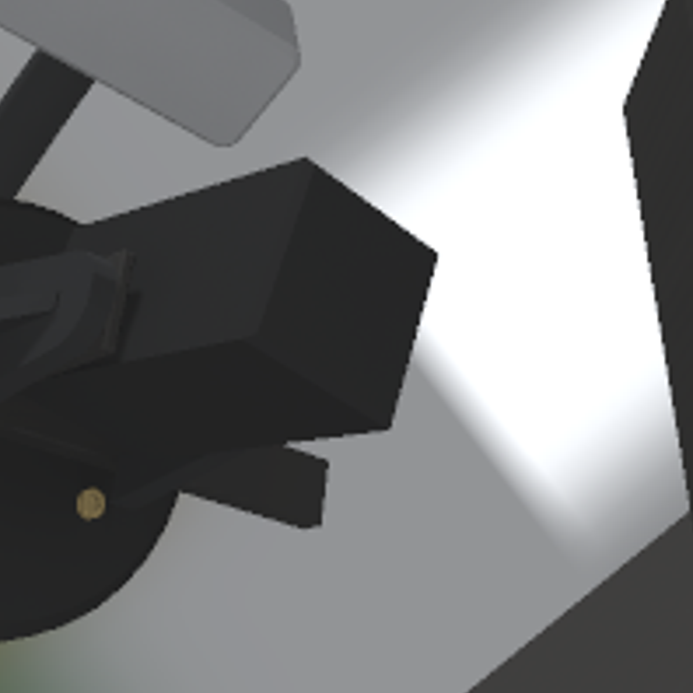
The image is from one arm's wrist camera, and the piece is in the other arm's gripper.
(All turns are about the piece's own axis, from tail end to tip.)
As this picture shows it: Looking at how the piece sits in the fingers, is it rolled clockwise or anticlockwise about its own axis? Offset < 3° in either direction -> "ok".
Clockwise

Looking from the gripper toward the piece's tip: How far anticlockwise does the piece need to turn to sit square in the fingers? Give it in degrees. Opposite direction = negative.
-9

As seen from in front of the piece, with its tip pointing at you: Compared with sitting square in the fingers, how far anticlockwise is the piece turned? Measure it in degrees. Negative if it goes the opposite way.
-9
